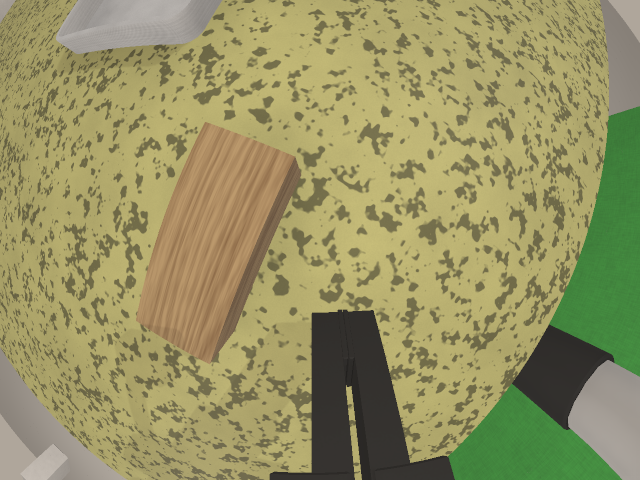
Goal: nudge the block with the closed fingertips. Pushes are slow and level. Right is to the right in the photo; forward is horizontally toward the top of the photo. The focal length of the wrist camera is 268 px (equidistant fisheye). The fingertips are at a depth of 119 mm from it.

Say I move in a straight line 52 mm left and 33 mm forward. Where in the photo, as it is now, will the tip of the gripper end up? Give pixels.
[227, 253]

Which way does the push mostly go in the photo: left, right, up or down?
left

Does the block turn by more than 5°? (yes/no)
no

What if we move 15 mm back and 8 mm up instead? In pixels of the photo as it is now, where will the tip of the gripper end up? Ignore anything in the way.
[342, 360]
